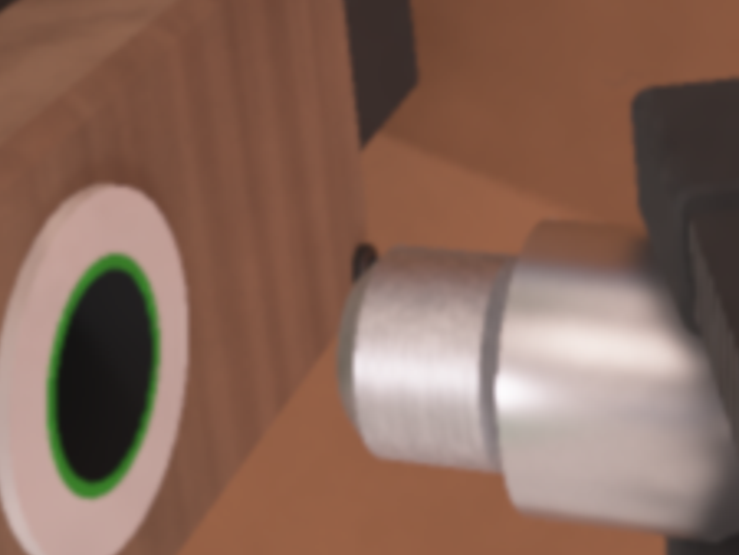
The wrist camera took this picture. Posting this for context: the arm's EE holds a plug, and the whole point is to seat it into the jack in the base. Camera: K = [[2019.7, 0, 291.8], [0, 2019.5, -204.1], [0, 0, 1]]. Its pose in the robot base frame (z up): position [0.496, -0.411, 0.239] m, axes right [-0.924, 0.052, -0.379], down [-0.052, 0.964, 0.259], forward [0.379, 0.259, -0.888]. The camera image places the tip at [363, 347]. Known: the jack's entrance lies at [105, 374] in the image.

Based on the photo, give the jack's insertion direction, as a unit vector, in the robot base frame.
[1.00, 0.07, 0.00]

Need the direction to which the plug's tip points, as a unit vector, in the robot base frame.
[1.00, 0.07, 0.00]

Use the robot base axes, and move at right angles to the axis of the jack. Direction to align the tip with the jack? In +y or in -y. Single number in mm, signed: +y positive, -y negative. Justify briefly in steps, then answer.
Move down in the image ≈ 4.0 mm, along [-0.06, 0.85, 0.53]
Move away from the camera ≈ -7.4 mm, along [-0.04, 0.53, -0.85]
y: 4.0 × 0.85 + -7.4 × 0.53 = -0.5 mm
Final answer: -0.5

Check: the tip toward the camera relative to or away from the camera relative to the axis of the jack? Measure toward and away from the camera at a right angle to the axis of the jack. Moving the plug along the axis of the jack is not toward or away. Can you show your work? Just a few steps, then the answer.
Tip at [363, 347], jack at [105, 374]
Gap along the axis ≈ 17.8 mm
Pushed straight in, it lands at [155, 326]
Its miss has a component of 43.1 px away from the camera
Scale that way ≈ 5.84 px/mm
Offset = 43.1 / 5.84 = 7.4 mm
Final answer: away

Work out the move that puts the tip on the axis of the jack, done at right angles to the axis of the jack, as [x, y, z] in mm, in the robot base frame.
[0.0, -0.5, 8.4]
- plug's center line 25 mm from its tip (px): [690, 381]
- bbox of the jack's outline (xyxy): [53, 267, 153, 483]
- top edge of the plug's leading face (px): [370, 274]
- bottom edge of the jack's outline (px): [92, 484]
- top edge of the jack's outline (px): [119, 267]
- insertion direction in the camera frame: [-0.92, 0.01, 0.40]
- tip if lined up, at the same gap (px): [322, 399]
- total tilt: 0°
